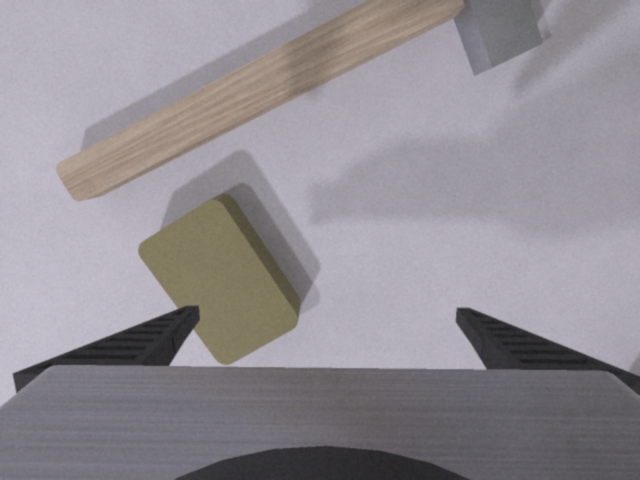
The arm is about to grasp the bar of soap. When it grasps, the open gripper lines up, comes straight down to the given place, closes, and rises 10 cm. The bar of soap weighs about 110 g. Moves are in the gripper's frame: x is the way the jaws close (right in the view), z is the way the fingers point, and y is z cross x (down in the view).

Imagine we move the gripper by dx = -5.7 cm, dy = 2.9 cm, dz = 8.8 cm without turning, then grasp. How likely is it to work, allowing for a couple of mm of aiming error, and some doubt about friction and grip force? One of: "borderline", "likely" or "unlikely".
likely

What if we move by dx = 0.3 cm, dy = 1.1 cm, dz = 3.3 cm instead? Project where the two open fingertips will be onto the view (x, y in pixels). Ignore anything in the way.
(228, 305) and (439, 307)

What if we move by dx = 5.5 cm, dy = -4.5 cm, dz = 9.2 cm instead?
(331, 181) and (506, 181)
